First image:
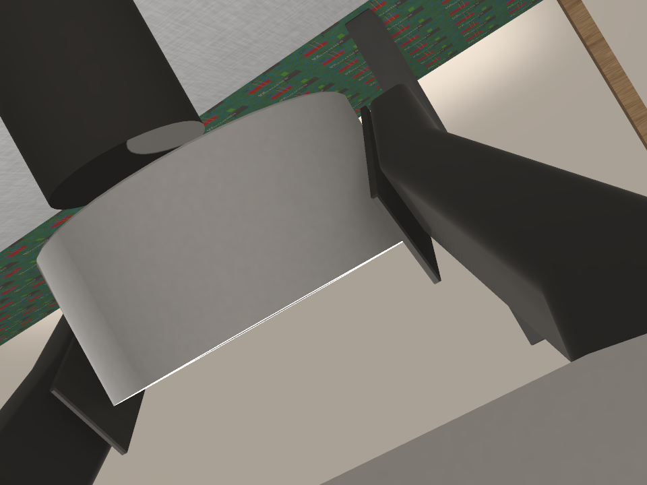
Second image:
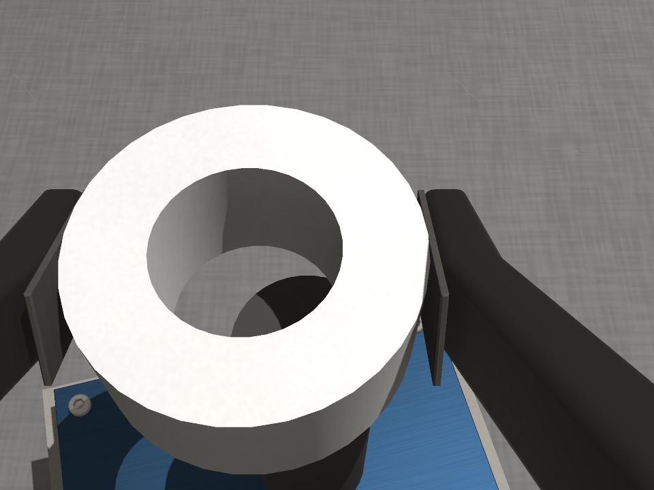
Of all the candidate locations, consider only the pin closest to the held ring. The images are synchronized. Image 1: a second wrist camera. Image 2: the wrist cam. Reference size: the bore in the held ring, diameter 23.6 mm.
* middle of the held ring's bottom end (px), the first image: (197, 184)
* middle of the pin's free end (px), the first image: (129, 166)
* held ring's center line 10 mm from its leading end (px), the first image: (235, 251)
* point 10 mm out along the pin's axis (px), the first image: (166, 232)
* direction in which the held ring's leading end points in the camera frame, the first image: [-0.50, -0.87, 0.05]
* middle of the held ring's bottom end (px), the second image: (256, 317)
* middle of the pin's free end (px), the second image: (306, 342)
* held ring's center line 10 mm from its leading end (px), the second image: (251, 284)
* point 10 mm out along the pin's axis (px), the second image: (305, 312)
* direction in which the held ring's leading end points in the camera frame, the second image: [0.00, 0.51, 0.86]
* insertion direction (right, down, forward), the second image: [0.00, 0.51, 0.86]
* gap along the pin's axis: 7 mm
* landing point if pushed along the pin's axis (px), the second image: (260, 337)
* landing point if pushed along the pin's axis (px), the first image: (172, 139)
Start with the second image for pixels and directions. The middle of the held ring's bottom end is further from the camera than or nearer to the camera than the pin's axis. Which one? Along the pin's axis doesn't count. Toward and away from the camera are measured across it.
further
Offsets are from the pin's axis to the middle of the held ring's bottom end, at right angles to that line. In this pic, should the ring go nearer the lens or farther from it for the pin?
Nearer
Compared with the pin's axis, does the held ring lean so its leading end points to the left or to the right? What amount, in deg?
0 deg
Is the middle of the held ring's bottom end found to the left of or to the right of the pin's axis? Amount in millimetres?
7 mm left
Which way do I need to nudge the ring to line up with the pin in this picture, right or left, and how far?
Right, 7 mm
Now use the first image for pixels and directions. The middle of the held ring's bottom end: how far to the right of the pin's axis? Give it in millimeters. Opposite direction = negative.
7
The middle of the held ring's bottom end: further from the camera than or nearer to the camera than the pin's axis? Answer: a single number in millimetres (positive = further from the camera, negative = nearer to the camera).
-2
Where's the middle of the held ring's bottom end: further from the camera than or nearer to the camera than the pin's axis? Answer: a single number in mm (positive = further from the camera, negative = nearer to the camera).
-2
